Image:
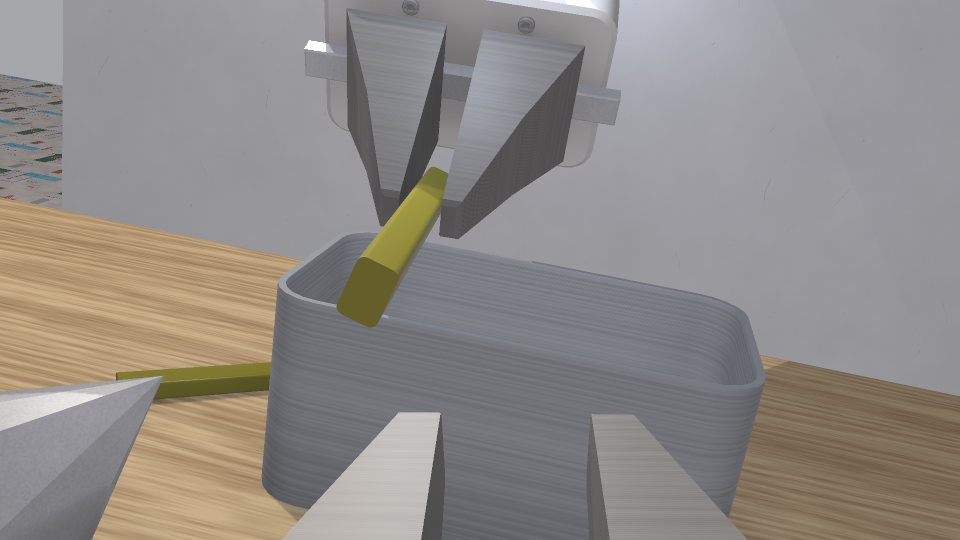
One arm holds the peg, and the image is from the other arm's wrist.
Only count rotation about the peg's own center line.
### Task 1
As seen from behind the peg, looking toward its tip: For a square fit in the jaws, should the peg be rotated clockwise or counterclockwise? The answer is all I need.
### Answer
clockwise
